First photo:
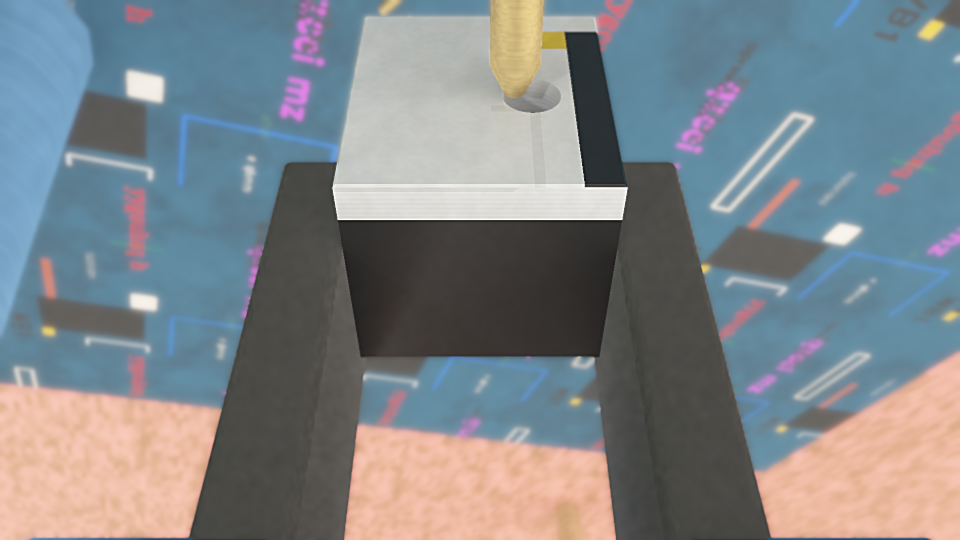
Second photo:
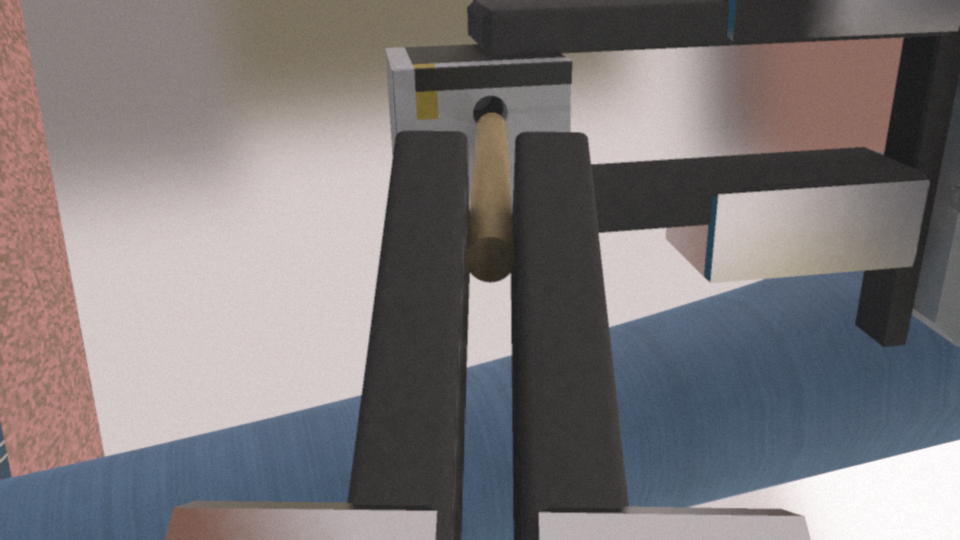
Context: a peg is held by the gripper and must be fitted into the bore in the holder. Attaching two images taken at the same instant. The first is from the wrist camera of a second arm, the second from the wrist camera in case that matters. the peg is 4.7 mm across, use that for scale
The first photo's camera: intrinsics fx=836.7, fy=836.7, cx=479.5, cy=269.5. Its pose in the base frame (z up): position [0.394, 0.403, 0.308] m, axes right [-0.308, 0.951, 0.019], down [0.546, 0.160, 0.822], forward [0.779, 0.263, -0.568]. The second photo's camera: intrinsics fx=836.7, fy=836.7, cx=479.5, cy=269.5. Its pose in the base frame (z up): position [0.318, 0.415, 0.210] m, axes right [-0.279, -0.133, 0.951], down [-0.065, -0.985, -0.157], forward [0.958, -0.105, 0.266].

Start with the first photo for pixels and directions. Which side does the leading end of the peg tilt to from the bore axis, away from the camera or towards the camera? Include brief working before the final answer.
If it were straight, the peg would be seen about 56° from end-on
It's seen about 65° from end-on
Its back end leans 65 - 56 = 9° away from the camera, so its leading end points towards the camera
Answer: towards

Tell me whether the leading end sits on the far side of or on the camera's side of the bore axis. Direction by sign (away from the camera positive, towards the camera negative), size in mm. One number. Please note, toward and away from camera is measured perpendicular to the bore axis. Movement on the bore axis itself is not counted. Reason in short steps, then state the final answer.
The first photo: leading end at [514, 93], bore at [531, 95]
The second photo: leading end at [491, 123], bore at [490, 113]
Let g be the gap along the axis, d the offset away from the first photo's camera, and s the offset to the right in the first photo
s ≈ -1.6 mm
In the first photo it looks 0.1 mm out along the axis: 0.83 g + 0.56 d + 0.01 s = 0.1
In the second photo it looks -0.8 mm across the axis (right is positive): -0.78 d + 0.62 s = -0.8
Solving: g = 0.3 mm, d = -0.2 mm
Answer: -0.2

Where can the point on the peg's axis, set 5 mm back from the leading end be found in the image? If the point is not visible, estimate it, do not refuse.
[515, 42]

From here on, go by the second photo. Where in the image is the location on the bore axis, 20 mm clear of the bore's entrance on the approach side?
[513, 144]

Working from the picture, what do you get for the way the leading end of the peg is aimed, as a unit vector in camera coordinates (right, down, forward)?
[0.02, -0.39, 0.92]

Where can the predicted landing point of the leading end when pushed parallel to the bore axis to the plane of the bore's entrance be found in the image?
[491, 123]

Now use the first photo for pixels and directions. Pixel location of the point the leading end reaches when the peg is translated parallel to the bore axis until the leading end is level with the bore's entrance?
[514, 96]
